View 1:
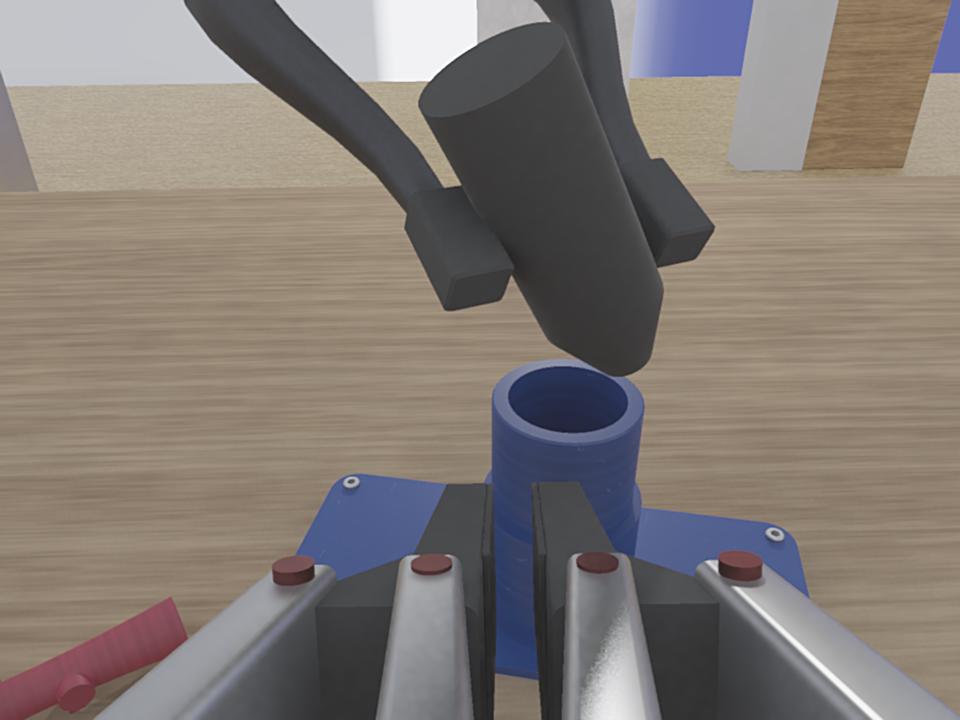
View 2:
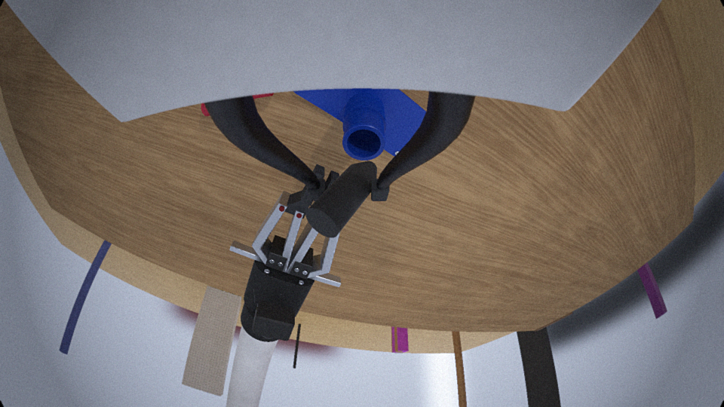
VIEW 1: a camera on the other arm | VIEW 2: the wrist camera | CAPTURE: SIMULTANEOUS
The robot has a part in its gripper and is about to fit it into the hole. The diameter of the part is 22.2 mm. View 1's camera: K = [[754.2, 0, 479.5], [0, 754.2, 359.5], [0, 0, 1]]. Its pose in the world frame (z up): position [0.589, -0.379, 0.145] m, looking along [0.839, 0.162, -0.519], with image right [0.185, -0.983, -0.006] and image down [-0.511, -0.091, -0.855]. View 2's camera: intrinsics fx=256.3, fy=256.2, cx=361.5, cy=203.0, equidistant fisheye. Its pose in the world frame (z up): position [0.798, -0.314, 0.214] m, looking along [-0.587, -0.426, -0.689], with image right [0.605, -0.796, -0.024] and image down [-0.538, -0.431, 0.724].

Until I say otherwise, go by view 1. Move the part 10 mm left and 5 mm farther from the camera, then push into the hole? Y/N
No. Swing the part's rear end 23° right and 16° farther from the camera, pivoting on its leading end. Then make that move, and push it straight in.
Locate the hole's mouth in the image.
(567, 397)
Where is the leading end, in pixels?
(624, 355)
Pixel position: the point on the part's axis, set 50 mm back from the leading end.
(516, 124)
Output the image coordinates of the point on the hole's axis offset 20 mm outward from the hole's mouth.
(573, 309)
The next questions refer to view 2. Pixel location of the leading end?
(370, 167)
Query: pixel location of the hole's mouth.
(363, 143)
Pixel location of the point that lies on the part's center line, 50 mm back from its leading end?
(330, 213)
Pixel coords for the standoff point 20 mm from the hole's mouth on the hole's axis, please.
(363, 160)
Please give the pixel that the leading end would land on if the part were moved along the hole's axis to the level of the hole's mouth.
(370, 155)
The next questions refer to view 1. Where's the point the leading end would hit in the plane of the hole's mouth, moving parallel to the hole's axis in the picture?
(618, 417)
